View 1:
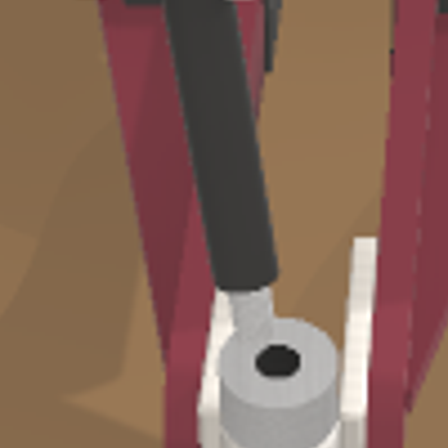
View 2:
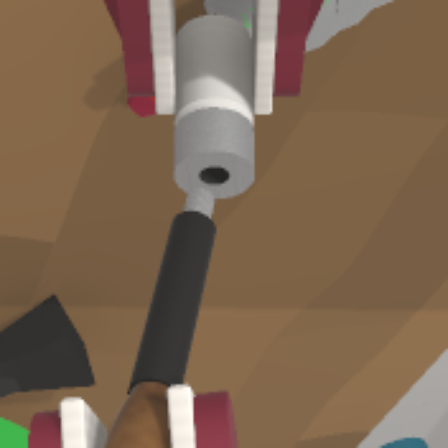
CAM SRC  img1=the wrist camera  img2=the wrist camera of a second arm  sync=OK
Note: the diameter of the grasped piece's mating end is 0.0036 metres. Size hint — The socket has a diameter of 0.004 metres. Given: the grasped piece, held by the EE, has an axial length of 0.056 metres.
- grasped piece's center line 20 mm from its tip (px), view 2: [175, 306]
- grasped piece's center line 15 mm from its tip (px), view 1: [229, 179]
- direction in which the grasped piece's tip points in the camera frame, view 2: [0.14, -0.72, 0.68]
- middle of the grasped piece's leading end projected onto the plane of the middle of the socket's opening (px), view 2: [200, 176]
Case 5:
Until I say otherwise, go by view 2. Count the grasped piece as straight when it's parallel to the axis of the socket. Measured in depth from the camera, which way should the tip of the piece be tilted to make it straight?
Toward the camera
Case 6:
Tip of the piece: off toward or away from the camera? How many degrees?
Away, 16°
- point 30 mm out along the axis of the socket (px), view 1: [270, 99]
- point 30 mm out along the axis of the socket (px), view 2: [215, 385]
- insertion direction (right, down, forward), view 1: [0.07, 0.63, 0.78]
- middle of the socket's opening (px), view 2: [214, 175]
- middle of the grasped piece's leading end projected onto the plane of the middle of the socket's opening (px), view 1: [257, 362]
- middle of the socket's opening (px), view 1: [277, 361]
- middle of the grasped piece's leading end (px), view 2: [200, 198]
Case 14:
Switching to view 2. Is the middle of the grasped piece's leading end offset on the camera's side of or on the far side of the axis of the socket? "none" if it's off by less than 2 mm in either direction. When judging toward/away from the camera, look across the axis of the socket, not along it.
none
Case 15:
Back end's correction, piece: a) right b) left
a
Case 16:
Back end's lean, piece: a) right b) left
b
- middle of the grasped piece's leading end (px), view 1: [256, 335]
